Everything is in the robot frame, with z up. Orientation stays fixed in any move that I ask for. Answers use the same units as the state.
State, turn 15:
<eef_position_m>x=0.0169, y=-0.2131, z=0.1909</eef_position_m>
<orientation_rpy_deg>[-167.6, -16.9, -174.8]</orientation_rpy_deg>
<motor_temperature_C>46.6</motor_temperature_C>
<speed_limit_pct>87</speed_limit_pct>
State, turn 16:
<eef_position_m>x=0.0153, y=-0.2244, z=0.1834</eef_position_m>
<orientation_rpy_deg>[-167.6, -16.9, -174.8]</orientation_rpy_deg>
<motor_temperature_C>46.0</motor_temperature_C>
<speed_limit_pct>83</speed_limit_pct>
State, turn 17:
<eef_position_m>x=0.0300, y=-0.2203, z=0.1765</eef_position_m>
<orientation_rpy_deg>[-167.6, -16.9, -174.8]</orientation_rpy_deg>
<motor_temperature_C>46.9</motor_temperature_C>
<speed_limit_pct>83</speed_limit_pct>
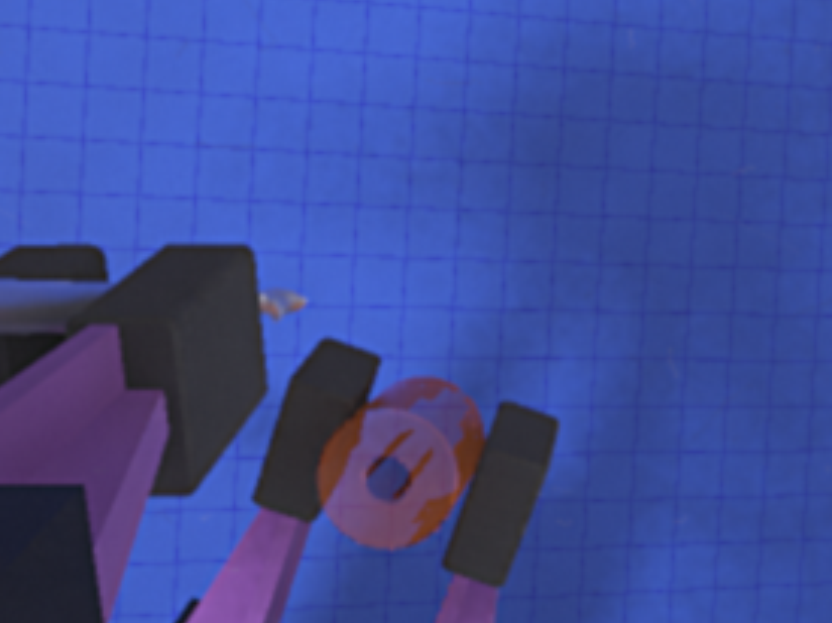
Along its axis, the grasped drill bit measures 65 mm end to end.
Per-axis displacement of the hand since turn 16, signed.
x=0.0147, y=0.0041, z=-0.0069
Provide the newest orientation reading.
[-167.6, -16.9, -174.8]
